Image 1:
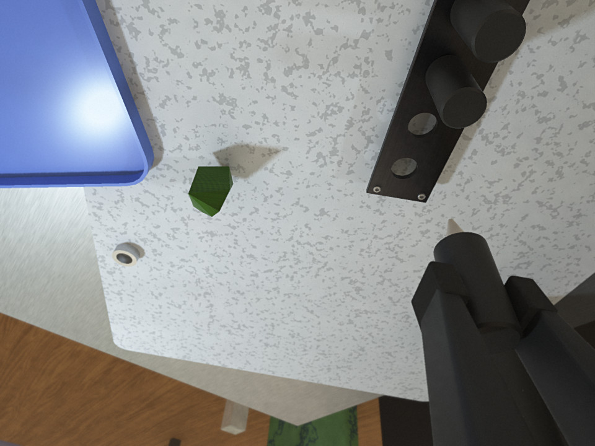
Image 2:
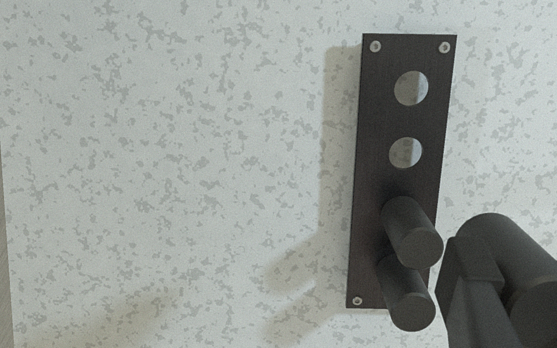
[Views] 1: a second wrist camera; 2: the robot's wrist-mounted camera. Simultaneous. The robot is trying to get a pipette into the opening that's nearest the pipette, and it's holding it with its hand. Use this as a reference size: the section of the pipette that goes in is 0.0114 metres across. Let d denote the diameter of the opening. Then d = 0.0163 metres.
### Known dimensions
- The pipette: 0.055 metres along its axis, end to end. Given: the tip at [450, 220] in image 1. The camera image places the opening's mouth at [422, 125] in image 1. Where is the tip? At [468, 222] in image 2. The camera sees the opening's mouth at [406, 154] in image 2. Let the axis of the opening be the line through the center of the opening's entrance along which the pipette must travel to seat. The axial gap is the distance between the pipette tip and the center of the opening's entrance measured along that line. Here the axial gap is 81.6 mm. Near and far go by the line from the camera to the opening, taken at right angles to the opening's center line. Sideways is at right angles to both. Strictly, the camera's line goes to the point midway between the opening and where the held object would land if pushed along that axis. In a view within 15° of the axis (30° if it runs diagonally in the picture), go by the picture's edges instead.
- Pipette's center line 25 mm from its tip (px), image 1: [465, 266]
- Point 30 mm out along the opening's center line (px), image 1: [432, 154]
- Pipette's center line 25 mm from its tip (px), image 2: [498, 256]
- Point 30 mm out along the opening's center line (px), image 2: [422, 173]
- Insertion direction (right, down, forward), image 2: [0.02, -0.31, 0.95]
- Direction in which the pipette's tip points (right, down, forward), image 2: [0.02, -0.29, 0.96]
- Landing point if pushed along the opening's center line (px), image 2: [411, 155]
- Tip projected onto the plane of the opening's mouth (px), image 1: [419, 124]
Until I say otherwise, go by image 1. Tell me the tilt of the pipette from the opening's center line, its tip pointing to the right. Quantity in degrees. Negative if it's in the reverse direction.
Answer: 0
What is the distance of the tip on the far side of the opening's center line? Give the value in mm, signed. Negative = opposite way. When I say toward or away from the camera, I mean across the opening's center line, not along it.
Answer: -1.8
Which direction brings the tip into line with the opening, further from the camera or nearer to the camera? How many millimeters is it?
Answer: 1.8 mm further
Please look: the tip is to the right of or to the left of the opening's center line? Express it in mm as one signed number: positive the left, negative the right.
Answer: 1.5
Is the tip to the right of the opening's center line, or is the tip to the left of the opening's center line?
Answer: Left
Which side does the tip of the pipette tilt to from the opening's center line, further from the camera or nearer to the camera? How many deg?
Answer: 1° nearer
